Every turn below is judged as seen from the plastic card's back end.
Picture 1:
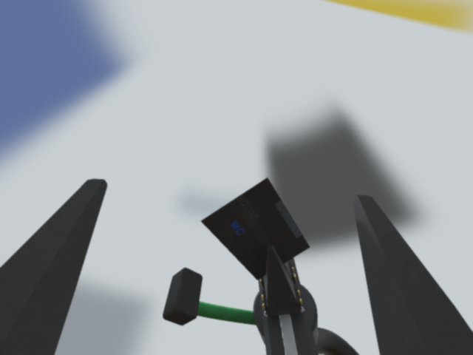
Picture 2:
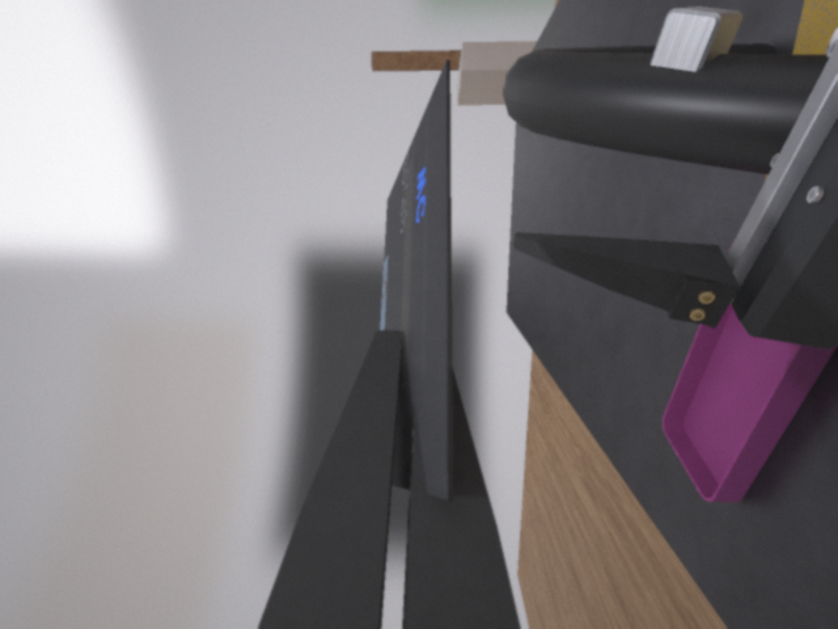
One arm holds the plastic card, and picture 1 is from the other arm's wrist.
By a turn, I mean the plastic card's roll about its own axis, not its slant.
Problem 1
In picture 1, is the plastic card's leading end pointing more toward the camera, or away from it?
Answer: toward

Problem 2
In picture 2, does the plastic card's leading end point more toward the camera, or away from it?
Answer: away

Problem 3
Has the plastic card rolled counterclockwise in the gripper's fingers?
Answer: no
